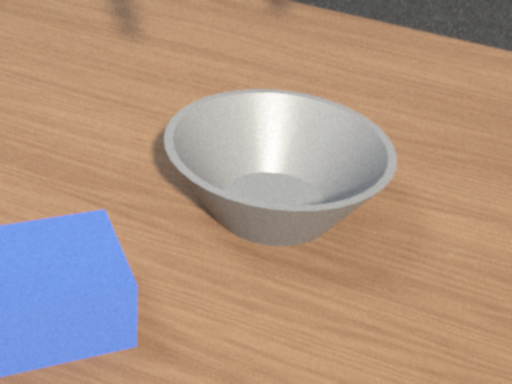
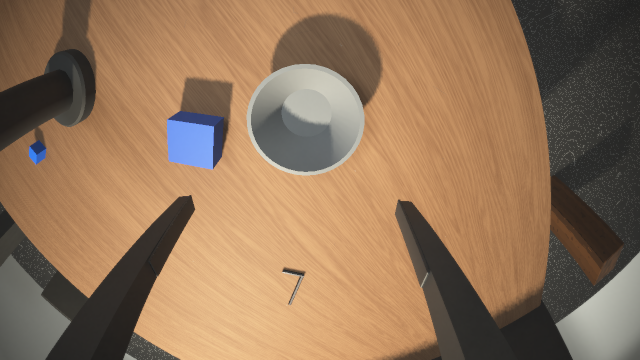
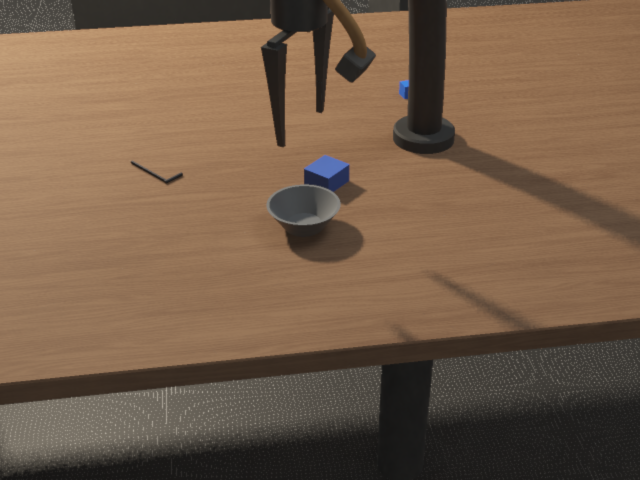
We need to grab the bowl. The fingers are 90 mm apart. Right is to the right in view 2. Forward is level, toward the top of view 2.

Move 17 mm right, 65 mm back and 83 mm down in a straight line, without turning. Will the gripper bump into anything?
No
